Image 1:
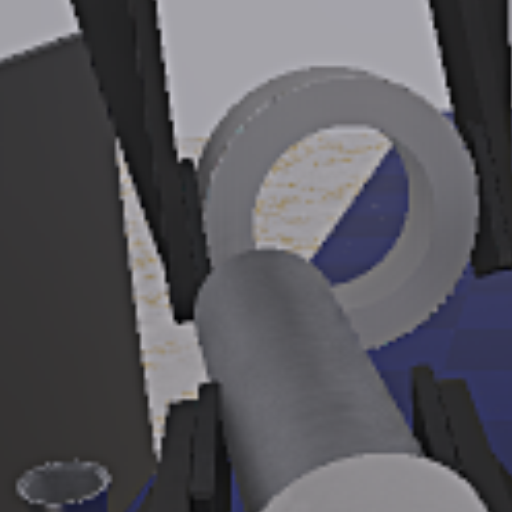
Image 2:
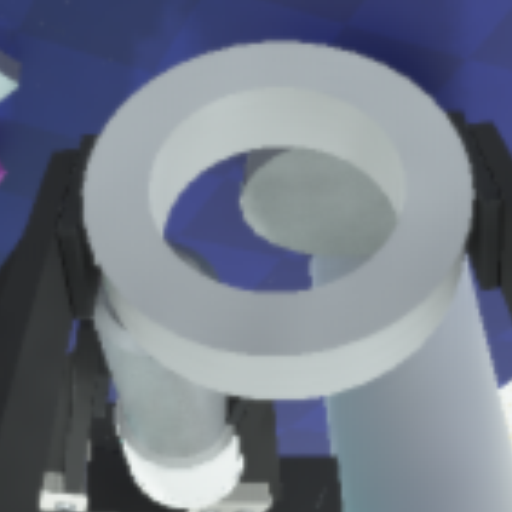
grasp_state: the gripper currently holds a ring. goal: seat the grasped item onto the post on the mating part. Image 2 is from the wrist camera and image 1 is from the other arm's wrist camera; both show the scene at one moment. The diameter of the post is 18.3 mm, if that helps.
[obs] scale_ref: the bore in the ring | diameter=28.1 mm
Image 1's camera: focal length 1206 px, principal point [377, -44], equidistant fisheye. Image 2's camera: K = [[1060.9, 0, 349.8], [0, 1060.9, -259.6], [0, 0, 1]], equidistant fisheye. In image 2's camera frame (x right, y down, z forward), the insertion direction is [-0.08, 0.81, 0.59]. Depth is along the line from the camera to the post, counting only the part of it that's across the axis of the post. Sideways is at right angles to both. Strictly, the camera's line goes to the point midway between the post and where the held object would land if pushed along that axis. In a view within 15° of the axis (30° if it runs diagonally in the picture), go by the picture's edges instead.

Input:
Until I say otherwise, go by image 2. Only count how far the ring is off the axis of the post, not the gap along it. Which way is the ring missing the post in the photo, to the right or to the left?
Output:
It's missing it to the right.

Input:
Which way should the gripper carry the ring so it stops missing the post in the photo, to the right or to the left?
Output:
It should carry it to the left.

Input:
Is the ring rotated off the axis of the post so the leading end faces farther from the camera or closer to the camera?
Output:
Closer

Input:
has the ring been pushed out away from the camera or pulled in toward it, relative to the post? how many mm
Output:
pulled in toward the camera, 3.1 mm
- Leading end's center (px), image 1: [346, 219]
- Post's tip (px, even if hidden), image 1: [261, 307]
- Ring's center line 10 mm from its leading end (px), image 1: [328, 204]
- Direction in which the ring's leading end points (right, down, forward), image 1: [0.30, 0.04, -0.95]
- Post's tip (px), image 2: [155, 290]
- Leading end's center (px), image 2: [281, 238]
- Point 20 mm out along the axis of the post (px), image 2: [143, 224]
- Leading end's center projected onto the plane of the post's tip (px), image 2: [276, 307]
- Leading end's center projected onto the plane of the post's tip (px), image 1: [381, 272]
